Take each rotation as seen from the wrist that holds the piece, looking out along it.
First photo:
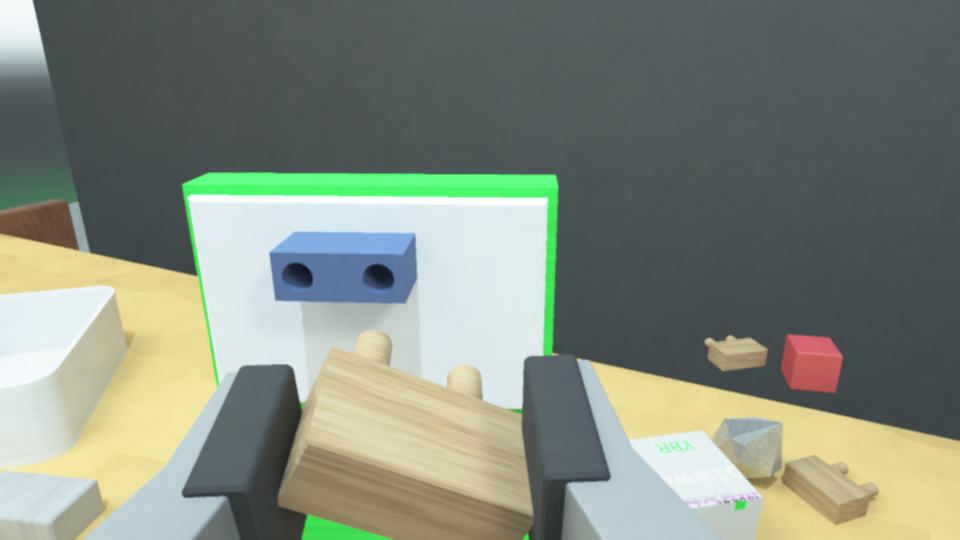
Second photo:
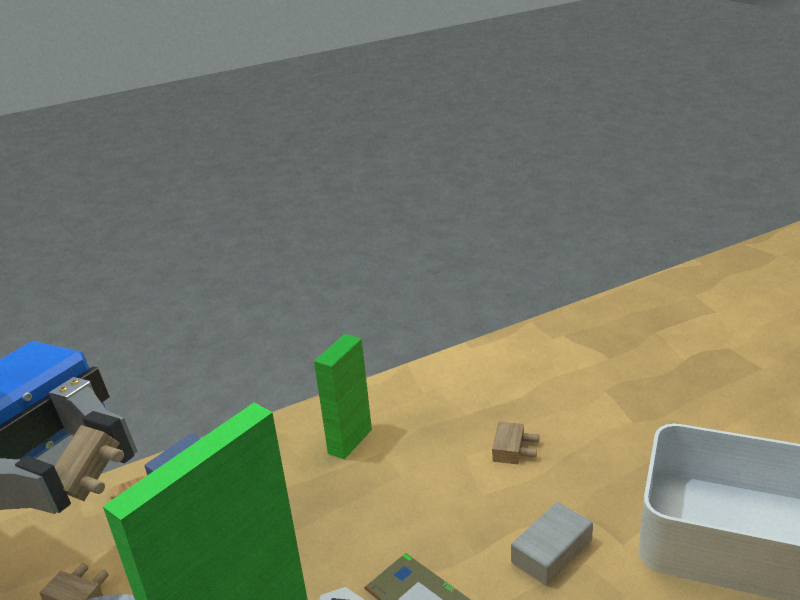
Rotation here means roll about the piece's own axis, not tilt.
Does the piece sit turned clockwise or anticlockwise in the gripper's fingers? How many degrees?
28 degrees clockwise

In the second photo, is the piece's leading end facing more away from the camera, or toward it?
toward

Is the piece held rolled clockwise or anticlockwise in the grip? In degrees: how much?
28 degrees clockwise
